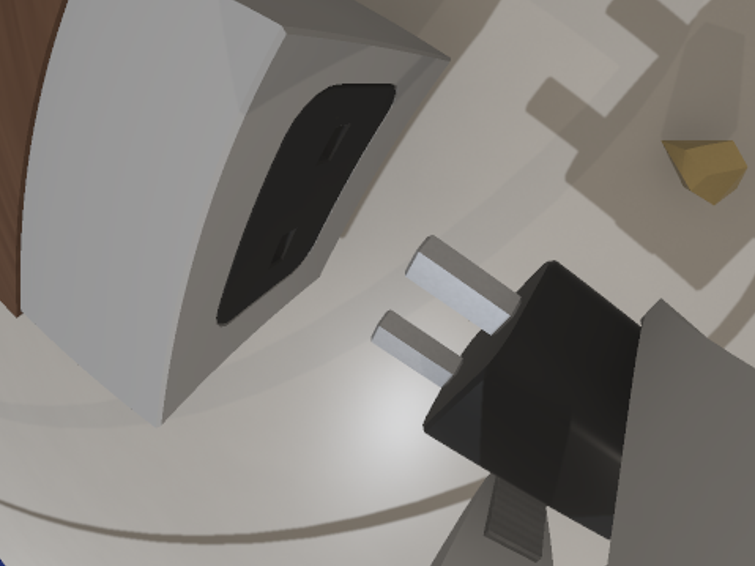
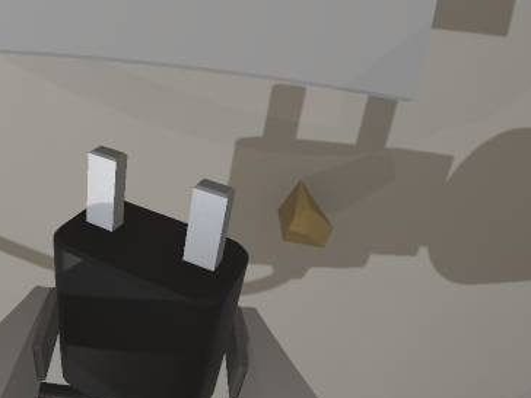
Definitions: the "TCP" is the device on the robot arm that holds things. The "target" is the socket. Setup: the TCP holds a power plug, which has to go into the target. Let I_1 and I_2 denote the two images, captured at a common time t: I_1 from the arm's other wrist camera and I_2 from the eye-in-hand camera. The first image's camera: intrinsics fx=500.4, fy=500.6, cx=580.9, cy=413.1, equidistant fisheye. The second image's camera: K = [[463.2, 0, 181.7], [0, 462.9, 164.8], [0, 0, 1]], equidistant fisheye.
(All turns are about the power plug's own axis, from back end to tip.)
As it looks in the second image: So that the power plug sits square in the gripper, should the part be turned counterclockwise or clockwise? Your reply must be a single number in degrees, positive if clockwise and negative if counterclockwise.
-26

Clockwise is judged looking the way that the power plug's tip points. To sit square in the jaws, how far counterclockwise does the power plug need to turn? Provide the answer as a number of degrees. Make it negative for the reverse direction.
-26

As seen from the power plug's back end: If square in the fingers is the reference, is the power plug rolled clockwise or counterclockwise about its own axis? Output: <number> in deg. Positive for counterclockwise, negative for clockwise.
26
